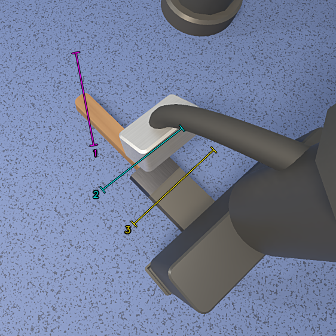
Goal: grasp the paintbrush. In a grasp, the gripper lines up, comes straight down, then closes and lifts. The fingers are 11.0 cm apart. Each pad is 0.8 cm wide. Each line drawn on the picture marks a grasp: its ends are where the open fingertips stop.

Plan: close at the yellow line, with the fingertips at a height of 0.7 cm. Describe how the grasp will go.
It's held firmly, and lifts cleanly.
